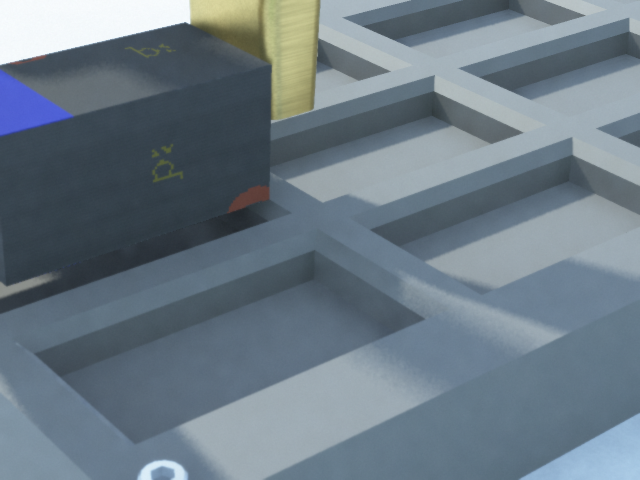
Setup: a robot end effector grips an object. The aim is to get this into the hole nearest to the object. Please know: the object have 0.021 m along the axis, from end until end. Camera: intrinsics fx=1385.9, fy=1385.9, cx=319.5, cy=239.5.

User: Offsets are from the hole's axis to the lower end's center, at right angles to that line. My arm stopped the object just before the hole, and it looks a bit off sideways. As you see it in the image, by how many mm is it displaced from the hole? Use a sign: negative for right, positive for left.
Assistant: -1 mm
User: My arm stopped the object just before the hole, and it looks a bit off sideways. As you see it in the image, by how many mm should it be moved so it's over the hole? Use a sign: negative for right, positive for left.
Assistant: +1 mm
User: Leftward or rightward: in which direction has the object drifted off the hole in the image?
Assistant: Rightward
